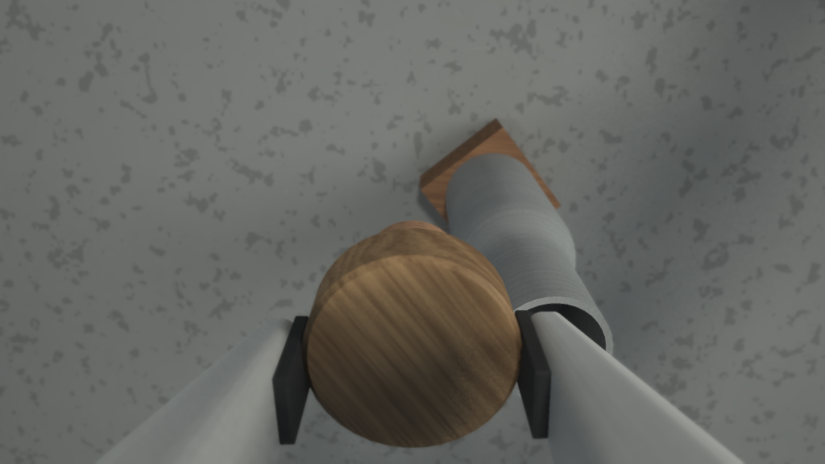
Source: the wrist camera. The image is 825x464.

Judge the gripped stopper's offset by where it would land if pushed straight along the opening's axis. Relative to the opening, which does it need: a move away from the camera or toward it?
away

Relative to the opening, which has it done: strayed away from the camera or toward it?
toward

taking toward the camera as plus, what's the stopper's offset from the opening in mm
+32.6 mm

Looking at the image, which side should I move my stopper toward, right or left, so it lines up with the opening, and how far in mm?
Right, 26.6 mm

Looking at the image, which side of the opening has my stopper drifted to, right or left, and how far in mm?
Left, 26.6 mm
